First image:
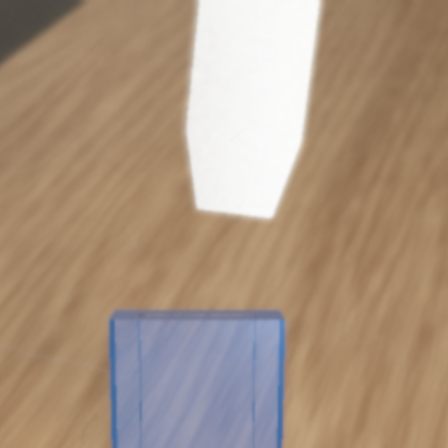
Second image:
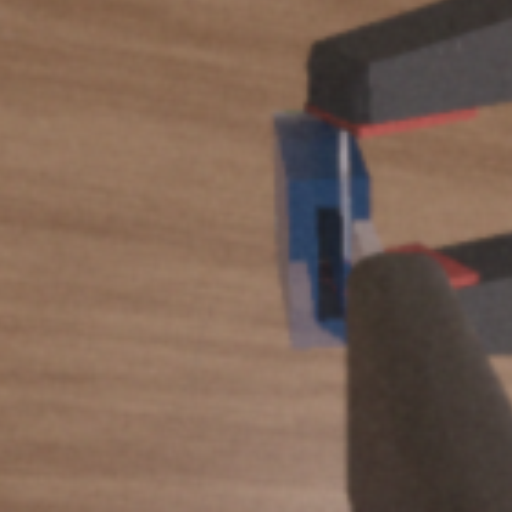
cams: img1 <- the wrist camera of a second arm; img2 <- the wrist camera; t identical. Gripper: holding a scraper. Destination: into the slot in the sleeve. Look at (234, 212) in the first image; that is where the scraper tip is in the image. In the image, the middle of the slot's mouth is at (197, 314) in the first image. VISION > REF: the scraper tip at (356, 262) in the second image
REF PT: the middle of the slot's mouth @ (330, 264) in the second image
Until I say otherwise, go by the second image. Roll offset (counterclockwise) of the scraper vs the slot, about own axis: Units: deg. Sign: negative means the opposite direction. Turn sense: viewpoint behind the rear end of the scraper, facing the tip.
-1

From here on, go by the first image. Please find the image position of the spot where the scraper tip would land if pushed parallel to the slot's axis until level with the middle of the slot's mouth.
(233, 316)

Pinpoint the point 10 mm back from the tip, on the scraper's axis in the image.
(245, 116)

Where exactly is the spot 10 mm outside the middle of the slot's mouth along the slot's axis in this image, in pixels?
(197, 223)

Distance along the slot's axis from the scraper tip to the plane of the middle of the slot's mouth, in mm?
11 mm

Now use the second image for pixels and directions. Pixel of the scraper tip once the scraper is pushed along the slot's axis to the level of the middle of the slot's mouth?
(346, 228)

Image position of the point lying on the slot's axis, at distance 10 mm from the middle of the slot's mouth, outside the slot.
(339, 296)

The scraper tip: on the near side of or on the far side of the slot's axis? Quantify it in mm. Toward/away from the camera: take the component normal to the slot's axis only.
4 mm to the near side

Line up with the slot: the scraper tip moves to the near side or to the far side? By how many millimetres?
4 mm to the far side

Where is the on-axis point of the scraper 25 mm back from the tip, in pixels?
(376, 324)

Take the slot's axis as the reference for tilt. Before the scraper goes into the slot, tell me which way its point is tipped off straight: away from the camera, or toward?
Away

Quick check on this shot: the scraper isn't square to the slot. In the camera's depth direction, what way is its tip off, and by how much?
Away from the camera, 7°

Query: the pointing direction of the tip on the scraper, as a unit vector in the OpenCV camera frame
[-0.03, -0.12, 0.99]

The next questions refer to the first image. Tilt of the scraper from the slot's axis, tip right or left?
left

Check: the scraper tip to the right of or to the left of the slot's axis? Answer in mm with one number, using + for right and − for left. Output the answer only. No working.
4

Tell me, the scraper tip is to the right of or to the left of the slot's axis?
right
